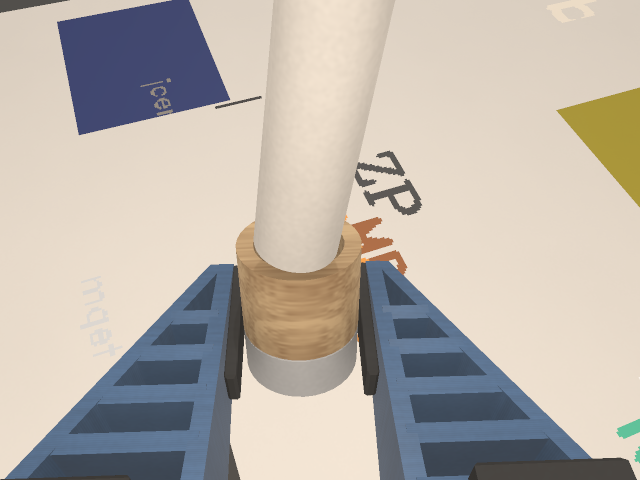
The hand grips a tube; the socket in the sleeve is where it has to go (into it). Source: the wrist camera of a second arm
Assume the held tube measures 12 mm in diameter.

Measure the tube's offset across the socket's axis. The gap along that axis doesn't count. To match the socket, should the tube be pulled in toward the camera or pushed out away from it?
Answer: Pushed out
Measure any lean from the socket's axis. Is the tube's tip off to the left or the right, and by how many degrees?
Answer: The left, 8°
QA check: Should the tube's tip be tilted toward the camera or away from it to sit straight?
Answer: The tip should be tilted 10° toward the camera.
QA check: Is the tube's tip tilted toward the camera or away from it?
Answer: The tip is tilted 10° away from the camera.
